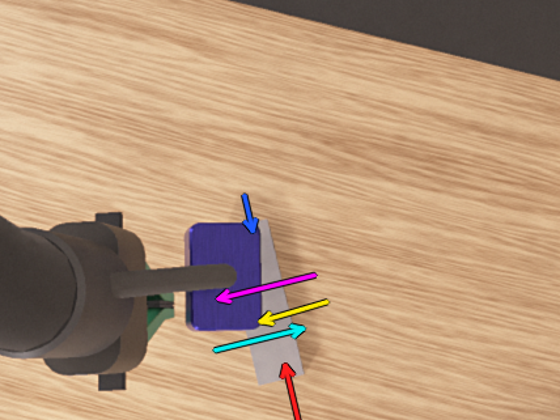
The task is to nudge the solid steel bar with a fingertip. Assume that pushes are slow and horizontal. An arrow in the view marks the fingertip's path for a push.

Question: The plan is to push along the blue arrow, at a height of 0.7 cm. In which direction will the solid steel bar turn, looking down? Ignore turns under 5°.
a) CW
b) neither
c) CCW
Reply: b
